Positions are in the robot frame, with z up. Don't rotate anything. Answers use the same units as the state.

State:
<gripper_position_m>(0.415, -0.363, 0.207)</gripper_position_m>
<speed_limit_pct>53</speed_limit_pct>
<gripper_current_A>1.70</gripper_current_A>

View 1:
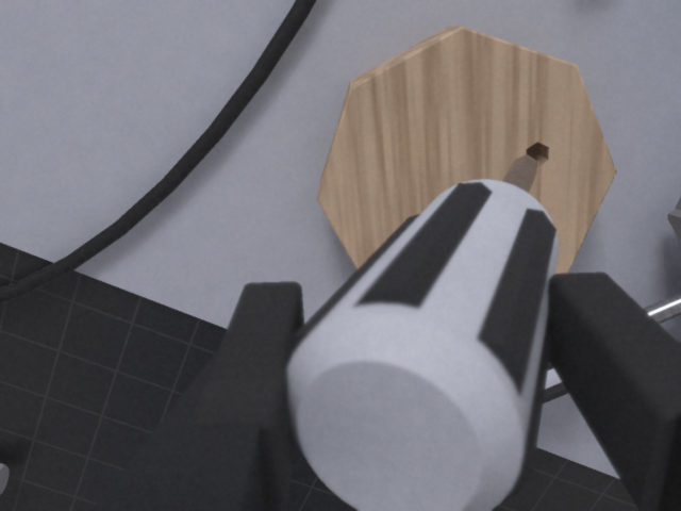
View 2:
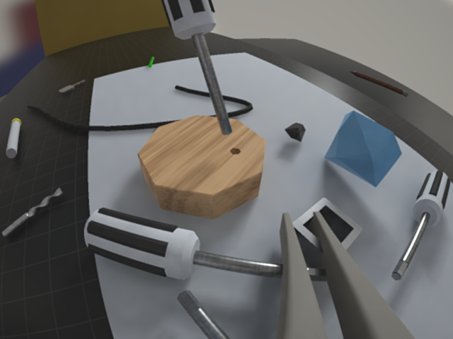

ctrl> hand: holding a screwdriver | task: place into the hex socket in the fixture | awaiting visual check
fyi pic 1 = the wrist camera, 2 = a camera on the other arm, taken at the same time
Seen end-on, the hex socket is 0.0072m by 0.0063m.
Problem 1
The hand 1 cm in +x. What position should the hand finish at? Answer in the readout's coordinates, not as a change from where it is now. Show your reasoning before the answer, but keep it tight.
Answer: Now at (0.415, -0.363, 0.207)
Move by (0.010, 0.000, 0.000)
x: 0.415 + 0.010 = 0.425
y: -0.363 + 0.000 = -0.363
z: 0.207 + 0.000 = 0.207
So: (0.425, -0.363, 0.207)
